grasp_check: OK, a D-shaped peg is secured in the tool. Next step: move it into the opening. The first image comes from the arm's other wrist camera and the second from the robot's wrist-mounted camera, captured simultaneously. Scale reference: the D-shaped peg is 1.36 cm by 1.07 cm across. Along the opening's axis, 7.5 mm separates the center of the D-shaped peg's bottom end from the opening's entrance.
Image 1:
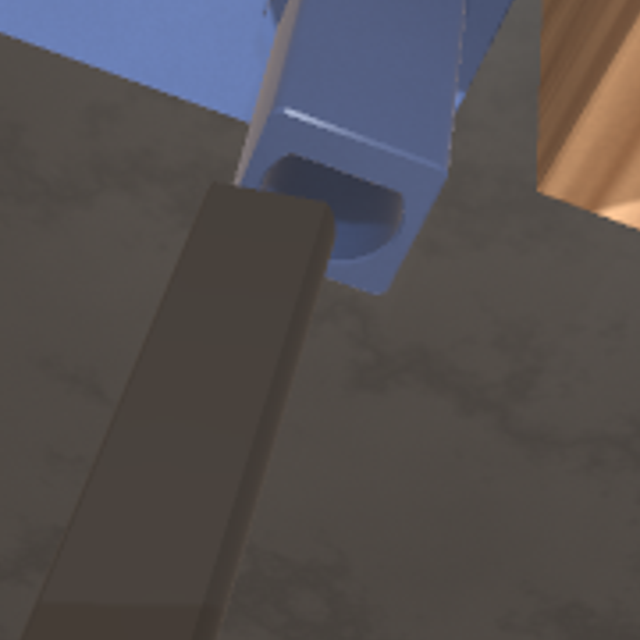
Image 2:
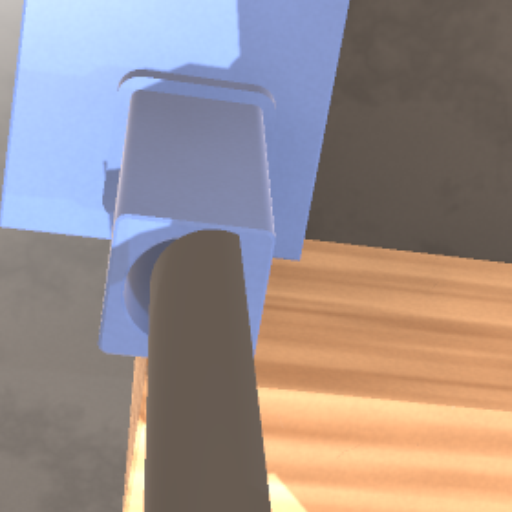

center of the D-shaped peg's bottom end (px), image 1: (269, 218)
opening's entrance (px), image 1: (330, 207)
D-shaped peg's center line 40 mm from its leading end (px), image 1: (163, 517)
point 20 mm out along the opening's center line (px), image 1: (304, 338)
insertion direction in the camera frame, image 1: [0.16, -0.61, 0.77]
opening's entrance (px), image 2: (186, 294)
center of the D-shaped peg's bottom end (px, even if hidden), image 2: (210, 281)
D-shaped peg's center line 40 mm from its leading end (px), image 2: (222, 471)
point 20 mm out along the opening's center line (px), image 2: (184, 384)
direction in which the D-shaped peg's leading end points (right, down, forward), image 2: [-0.16, -0.30, 0.94]
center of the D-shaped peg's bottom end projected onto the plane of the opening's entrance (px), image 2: (210, 250)
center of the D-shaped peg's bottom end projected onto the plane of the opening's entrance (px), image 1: (280, 172)

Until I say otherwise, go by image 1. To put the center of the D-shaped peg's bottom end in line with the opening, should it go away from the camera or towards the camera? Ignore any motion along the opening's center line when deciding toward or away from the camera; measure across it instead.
away

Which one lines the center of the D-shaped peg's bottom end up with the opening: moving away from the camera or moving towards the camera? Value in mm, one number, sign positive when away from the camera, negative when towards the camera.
+3.0

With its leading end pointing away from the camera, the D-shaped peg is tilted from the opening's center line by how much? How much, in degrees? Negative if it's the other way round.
+1

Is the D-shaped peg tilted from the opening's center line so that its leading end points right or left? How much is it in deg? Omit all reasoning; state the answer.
right, 4 degrees

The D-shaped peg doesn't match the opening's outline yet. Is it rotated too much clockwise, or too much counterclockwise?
It's rotated too much counterclockwise.

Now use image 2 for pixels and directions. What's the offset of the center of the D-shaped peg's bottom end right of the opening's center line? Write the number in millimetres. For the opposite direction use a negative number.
+2.8
